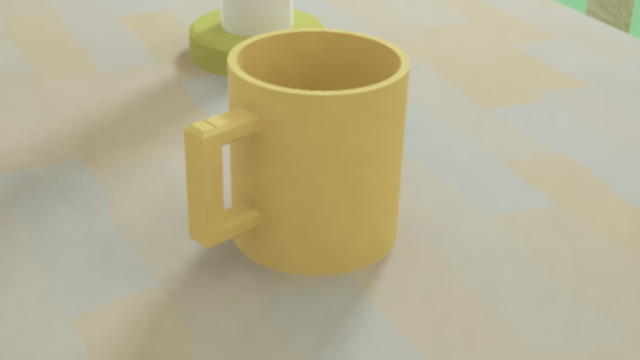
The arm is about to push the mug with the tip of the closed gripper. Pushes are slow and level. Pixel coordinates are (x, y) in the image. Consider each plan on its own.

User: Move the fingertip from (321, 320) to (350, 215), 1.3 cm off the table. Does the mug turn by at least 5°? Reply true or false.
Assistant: true

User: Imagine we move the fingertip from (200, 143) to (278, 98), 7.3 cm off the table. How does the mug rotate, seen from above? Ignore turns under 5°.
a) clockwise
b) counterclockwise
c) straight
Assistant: c

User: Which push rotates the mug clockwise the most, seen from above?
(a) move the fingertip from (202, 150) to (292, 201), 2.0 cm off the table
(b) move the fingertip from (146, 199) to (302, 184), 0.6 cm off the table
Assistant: (b)

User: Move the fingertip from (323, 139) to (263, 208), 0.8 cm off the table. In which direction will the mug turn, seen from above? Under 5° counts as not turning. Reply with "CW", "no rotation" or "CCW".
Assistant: CCW

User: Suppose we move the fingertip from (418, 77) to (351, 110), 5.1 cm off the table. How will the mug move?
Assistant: It slides along with almost no turn.
